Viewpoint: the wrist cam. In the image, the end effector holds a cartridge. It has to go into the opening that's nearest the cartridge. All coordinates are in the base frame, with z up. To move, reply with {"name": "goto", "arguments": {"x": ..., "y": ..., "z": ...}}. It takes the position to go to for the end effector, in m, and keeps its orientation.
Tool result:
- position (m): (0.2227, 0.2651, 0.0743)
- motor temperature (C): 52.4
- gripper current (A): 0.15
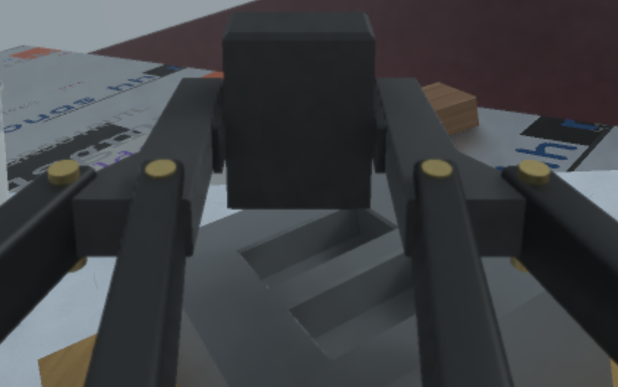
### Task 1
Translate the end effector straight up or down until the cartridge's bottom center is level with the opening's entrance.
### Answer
{"name": "goto", "arguments": {"x": 0.2227, "y": 0.2651, "z": 0.0604}}

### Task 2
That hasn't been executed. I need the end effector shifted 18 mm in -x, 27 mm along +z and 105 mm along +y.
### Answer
{"name": "goto", "arguments": {"x": 0.2047, "y": 0.3701, "z": 0.1013}}
